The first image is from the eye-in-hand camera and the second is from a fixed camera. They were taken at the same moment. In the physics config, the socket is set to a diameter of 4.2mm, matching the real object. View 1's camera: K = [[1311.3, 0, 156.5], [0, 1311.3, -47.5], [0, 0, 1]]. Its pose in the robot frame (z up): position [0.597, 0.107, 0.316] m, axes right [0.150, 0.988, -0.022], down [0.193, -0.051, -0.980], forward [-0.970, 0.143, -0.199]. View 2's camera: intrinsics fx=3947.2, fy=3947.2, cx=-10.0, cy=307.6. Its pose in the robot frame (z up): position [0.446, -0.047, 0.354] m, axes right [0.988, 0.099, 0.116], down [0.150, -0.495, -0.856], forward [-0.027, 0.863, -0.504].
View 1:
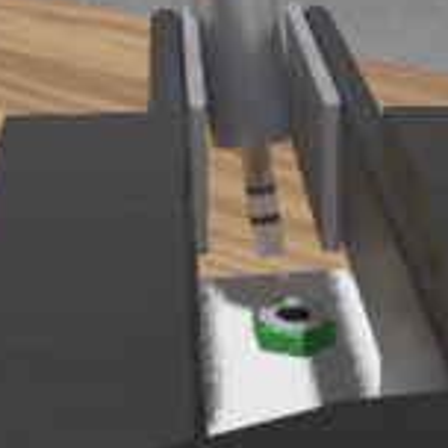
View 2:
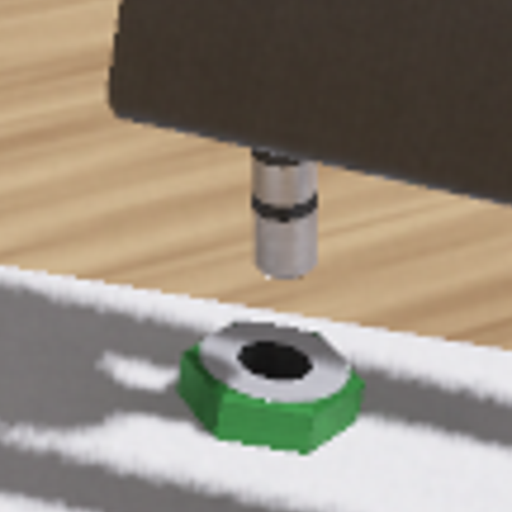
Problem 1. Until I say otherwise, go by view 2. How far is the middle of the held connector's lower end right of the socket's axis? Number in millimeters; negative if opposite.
-0.3
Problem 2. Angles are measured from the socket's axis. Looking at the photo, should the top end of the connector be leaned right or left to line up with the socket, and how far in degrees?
Right, 9°
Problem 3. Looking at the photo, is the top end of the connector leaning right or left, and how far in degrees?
Left, 9°
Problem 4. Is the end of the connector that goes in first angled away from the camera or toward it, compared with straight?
away
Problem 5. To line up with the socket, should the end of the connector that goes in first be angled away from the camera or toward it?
toward
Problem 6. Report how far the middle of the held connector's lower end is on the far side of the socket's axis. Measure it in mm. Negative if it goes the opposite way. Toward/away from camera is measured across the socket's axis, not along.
-2.7
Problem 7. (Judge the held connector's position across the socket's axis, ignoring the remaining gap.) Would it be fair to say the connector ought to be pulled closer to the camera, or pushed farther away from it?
pushed
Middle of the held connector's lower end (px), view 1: [270, 255]
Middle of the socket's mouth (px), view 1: [293, 314]
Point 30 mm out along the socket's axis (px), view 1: [293, 72]
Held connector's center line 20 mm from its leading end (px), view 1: [246, 89]
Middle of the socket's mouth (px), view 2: [274, 361]
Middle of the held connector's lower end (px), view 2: [286, 267]
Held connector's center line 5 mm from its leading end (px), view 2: [284, 191]
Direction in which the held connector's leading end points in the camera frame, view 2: [0.06, 0.81, 0.58]
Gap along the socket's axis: 7.6 mm
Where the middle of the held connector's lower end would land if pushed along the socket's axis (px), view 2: [265, 385]
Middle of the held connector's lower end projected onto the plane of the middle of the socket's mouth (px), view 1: [270, 314]
